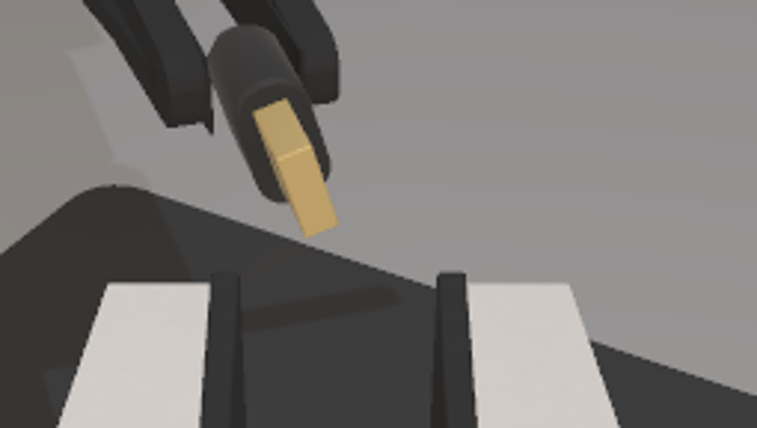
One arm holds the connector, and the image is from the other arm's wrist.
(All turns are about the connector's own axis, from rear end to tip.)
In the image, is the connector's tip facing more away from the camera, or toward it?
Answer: Toward
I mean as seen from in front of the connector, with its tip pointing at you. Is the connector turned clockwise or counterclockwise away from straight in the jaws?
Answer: Counterclockwise
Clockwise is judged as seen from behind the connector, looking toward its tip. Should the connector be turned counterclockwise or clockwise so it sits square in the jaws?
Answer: Counterclockwise
